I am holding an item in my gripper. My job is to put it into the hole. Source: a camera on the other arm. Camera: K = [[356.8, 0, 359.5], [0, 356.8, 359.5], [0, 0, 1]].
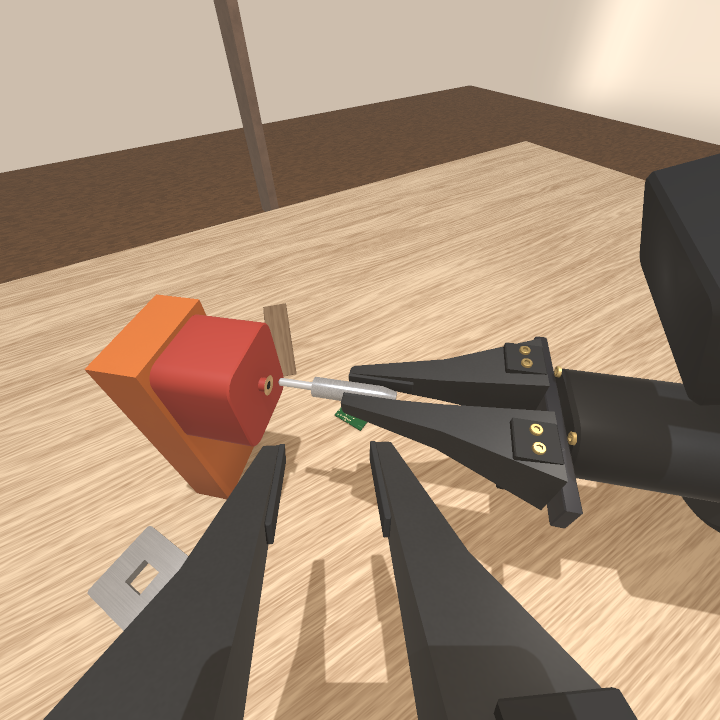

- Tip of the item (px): (279, 381)
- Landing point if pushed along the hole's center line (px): (266, 379)
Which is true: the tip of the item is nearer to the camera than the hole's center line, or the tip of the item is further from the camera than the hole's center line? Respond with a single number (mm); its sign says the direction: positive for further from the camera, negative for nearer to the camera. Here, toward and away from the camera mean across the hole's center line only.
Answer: -3.4
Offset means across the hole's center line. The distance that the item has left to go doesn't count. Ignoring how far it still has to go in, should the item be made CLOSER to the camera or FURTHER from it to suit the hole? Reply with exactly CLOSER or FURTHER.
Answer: FURTHER
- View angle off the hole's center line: 67°
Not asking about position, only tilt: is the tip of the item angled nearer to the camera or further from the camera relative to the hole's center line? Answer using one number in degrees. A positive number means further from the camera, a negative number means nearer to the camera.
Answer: 0
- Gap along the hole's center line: 6.8 mm
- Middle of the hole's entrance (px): (268, 385)
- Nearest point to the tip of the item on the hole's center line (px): (281, 387)
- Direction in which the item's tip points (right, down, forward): [-0.98, -0.13, 0.16]
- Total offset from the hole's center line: 4.3 mm
